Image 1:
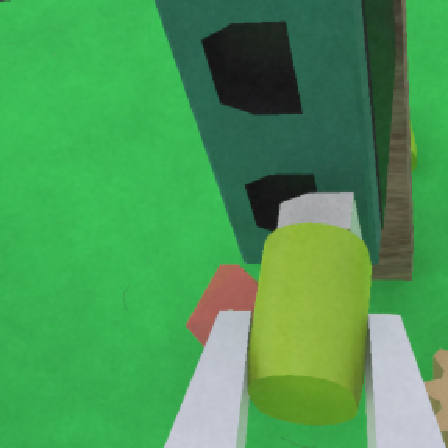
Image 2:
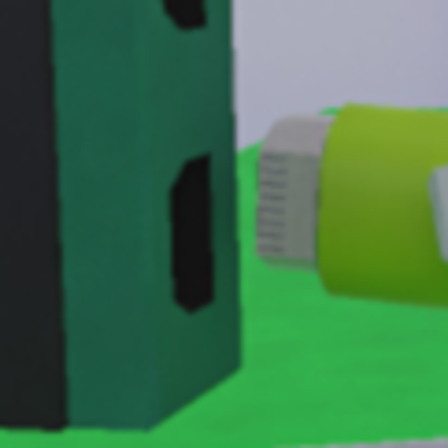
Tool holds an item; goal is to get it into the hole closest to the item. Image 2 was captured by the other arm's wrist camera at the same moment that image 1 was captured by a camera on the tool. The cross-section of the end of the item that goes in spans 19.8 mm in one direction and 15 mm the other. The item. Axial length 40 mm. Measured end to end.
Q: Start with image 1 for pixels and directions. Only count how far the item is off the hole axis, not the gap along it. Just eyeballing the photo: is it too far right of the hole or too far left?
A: It's too far right.
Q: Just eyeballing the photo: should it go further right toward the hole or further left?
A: It should go further left.
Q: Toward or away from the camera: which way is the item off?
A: Toward the camera
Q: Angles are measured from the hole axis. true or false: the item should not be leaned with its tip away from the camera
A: false
